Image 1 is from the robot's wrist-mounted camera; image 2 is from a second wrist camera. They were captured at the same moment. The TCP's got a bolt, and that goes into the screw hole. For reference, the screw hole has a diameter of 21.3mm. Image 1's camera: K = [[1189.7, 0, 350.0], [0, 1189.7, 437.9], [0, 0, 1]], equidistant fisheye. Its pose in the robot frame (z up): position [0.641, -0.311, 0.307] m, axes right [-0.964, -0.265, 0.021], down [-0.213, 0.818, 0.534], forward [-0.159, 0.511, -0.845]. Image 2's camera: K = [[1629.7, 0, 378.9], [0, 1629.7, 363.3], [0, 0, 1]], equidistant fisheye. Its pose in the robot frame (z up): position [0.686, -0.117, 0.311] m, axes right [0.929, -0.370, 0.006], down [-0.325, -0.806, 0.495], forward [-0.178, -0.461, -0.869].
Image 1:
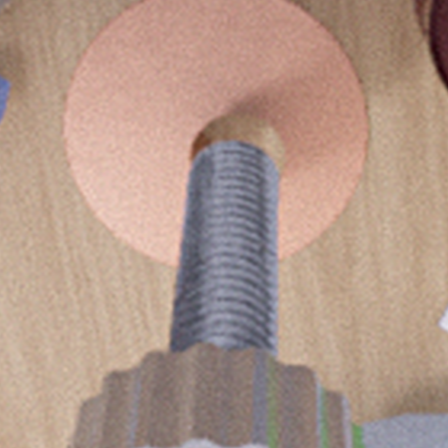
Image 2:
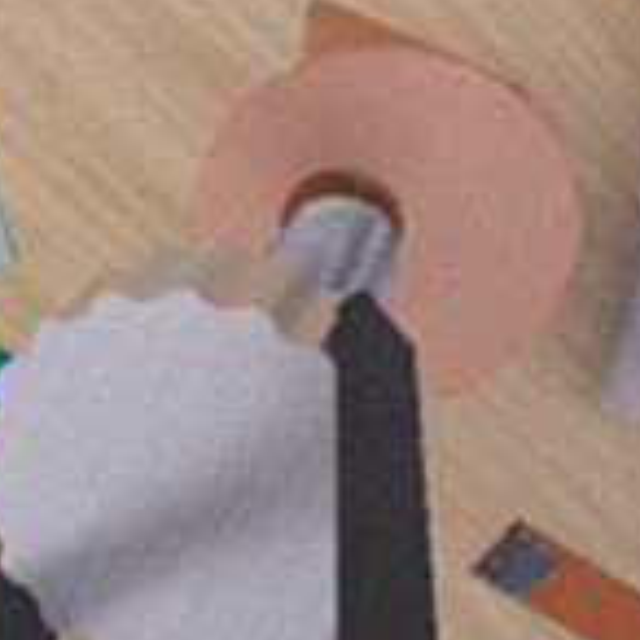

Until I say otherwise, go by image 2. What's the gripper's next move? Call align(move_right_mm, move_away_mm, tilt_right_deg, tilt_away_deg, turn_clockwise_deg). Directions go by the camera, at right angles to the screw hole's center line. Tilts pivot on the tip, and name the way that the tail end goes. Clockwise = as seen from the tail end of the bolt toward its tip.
align(0.1, 0.2, 9, 10, 0)
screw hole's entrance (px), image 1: [237, 159]
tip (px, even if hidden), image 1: [233, 176]
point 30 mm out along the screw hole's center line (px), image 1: [227, 208]
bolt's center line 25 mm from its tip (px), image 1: [229, 246]
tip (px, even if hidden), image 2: [339, 251]
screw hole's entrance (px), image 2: [341, 225]
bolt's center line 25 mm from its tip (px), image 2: [311, 295]
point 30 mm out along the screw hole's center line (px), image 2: [338, 306]
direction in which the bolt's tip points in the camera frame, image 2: [0.15, -0.33, 0.93]
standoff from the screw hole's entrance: 11 mm
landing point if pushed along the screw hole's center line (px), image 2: [340, 224]
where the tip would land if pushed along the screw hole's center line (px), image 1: [237, 160]
